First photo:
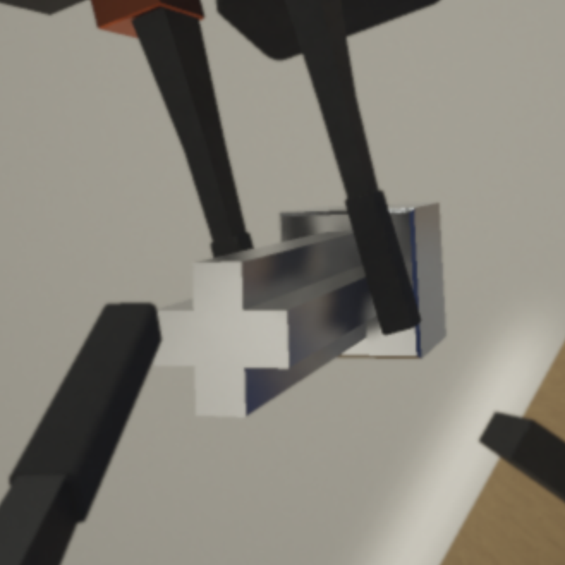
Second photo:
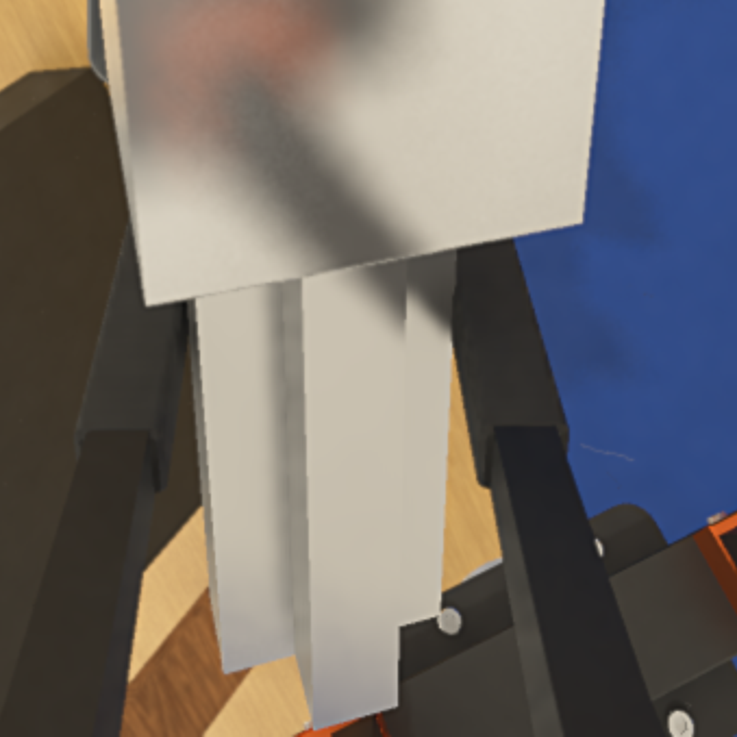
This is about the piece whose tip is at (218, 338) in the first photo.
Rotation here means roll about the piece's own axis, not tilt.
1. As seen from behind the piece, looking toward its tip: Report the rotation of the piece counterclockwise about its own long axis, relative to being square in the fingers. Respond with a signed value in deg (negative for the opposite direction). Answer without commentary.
+15

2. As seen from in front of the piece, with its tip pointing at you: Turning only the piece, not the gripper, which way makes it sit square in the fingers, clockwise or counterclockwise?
Counterclockwise
